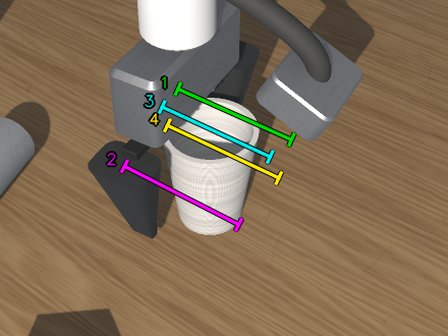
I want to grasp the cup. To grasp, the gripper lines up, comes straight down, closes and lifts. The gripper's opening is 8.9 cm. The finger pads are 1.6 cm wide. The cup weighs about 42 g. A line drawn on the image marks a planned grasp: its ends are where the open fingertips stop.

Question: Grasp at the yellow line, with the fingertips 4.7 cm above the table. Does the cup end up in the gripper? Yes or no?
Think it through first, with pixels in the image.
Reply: Open fingertips: (167, 125) and (278, 178)
Way in: clear.
The fingers overlap it by 3.0 cm from their tips.
Width at the pads: 5.9 cm
Once gripped, the pads press on it about 10° from head-on.
Weight: about 42 g
Center of mass: (210, 173), 1.4 cm horizontally from the middle of where it's gripped
The pads can hold that.
Answer: Yes
